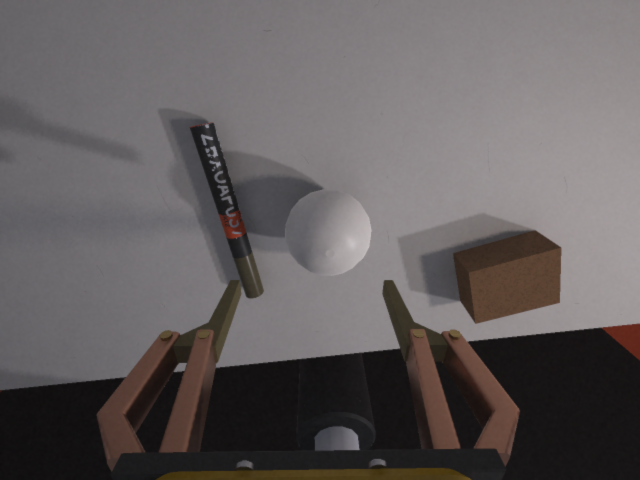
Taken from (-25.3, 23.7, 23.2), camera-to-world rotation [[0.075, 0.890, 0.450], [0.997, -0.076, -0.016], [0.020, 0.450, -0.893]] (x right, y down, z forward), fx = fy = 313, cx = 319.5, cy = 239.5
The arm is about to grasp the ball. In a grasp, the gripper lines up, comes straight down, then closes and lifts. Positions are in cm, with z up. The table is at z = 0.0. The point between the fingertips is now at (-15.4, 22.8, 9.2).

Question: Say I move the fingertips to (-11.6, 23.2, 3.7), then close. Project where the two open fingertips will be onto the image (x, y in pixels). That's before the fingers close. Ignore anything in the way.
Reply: (271, 284) and (373, 284)

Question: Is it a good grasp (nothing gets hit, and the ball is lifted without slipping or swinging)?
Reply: No
